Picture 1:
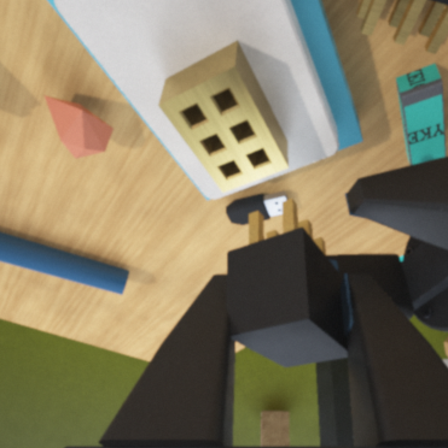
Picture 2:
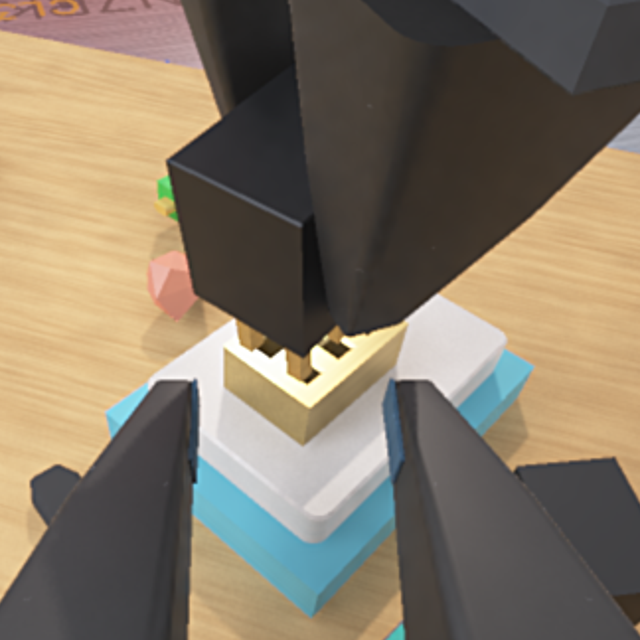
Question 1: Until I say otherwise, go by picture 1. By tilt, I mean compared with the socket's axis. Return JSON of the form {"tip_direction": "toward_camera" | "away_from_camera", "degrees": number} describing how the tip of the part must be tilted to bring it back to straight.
{"tip_direction": "away_from_camera", "degrees": 8}

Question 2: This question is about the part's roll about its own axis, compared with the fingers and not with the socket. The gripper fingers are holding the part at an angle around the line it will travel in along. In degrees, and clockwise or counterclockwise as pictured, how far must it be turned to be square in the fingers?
29 degrees, clockwise

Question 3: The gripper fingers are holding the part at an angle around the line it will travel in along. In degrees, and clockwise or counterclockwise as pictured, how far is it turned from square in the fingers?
29 degrees, counterclockwise

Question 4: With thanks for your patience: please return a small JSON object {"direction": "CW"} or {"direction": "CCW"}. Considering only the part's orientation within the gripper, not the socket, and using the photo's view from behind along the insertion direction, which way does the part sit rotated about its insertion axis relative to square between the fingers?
{"direction": "CCW"}

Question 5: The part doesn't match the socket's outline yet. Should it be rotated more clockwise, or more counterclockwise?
It should be rotated more clockwise.

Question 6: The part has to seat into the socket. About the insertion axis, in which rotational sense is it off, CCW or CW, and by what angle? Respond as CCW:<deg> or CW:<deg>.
CCW:3

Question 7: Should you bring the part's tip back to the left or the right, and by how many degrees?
The right, 2°

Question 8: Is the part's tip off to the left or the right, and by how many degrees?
The left, 2°

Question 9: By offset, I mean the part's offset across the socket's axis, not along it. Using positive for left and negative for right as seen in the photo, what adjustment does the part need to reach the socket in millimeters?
+22.1 mm

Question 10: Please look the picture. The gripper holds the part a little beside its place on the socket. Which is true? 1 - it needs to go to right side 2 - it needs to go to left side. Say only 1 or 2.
2

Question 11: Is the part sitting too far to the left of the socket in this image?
No

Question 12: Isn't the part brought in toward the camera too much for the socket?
No

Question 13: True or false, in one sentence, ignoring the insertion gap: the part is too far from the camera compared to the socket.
True, it is too far from the camera.
